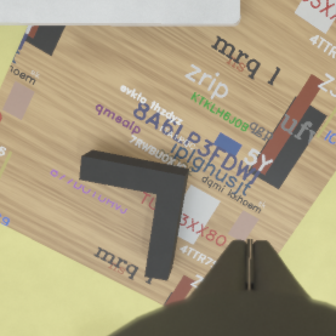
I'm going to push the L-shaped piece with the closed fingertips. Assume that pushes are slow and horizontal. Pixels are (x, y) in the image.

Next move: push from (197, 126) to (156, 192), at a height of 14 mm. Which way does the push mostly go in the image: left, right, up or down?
down

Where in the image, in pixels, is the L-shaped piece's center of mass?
(150, 203)

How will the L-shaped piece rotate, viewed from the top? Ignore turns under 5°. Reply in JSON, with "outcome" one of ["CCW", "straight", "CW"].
{"outcome": "straight"}
